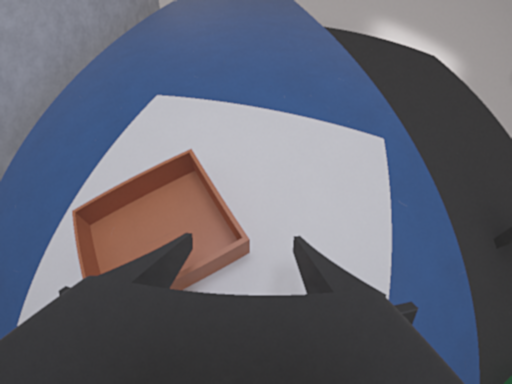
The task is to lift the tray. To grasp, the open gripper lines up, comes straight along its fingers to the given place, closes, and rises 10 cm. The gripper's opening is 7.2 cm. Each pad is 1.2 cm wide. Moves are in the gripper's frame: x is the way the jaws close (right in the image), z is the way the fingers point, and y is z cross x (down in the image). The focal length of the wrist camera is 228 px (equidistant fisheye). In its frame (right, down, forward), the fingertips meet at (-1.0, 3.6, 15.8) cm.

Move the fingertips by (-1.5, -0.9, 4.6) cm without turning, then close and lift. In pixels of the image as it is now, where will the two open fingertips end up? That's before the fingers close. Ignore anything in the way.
(190, 213) and (269, 216)

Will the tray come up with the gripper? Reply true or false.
true

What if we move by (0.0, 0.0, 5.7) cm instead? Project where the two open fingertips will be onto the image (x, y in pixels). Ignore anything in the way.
(208, 221) and (283, 223)

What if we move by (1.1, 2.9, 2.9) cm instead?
(215, 262) and (297, 264)

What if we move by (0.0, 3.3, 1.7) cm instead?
(200, 270) and (287, 273)

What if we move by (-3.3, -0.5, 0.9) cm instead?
(156, 228) and (247, 233)

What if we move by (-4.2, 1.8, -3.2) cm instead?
(124, 276) and (229, 288)

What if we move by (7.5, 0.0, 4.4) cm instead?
(288, 227) and (360, 226)
